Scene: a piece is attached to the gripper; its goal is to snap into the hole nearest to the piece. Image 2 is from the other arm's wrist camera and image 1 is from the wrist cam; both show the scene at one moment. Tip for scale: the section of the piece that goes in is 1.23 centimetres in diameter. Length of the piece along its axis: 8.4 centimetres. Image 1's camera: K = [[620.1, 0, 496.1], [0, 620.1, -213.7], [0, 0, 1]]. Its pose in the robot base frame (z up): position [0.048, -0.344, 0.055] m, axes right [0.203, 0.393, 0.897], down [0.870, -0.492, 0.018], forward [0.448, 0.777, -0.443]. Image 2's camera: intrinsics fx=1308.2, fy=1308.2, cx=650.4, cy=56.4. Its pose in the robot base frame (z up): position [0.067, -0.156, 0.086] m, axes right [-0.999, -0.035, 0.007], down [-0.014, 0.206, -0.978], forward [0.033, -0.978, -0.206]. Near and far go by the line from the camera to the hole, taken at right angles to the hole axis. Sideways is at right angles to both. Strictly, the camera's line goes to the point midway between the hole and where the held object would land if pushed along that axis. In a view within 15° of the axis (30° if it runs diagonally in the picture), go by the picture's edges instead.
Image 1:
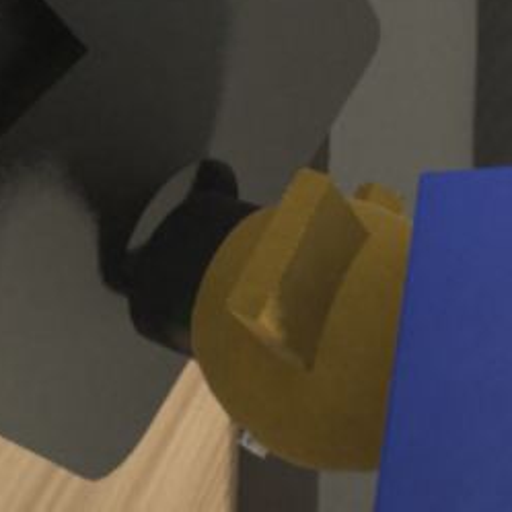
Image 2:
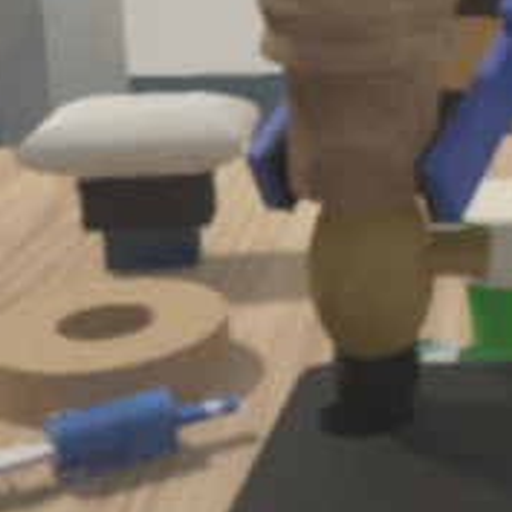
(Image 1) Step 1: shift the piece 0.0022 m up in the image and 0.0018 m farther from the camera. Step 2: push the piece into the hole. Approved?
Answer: Not yet. Tilt the piece's rear end 4° down in the image, pivoting on its tip. Then make that move, and slide it straight in.
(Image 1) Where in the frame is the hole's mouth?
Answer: (185, 231)
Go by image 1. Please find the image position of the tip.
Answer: (181, 259)
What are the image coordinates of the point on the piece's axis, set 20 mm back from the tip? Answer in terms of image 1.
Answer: (341, 321)
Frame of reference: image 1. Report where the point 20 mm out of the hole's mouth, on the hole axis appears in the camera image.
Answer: (328, 302)
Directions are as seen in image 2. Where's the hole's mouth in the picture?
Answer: (366, 415)
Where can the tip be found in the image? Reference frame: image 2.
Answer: (378, 388)
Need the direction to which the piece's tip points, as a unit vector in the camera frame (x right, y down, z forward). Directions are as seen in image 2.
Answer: [-0.01, 0.96, 0.27]
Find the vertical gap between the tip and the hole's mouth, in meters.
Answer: 0.0030 m
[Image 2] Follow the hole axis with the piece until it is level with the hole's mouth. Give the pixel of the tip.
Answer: (379, 407)
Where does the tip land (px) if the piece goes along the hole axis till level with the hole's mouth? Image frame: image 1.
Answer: (162, 249)
